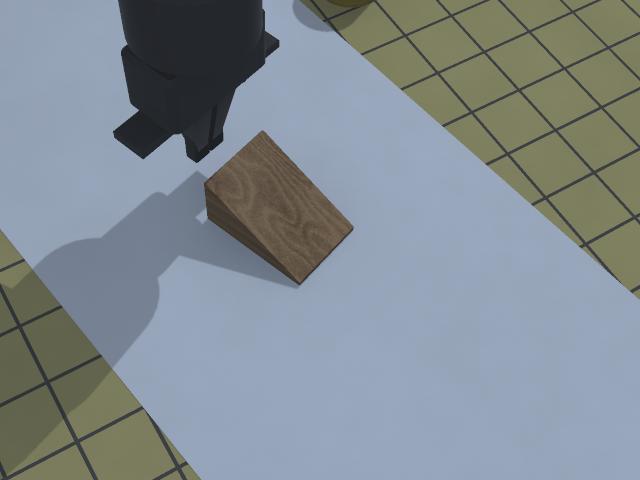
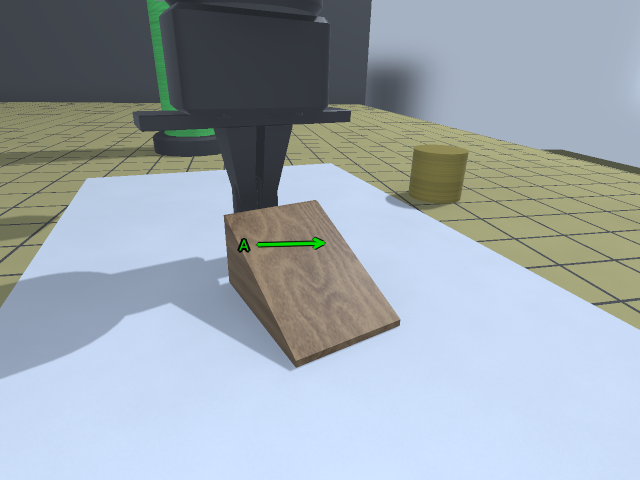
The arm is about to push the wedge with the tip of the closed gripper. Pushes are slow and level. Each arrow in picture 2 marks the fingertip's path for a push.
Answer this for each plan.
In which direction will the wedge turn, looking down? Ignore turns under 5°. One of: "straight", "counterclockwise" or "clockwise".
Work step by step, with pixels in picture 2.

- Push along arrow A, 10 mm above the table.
Center of mass: [296, 269]
Path: [258, 244] to [322, 243]
Looking along the push, its line passes 31 mm left of the center of mass.
Pushing on the left turns it clockwise.
Answer: clockwise
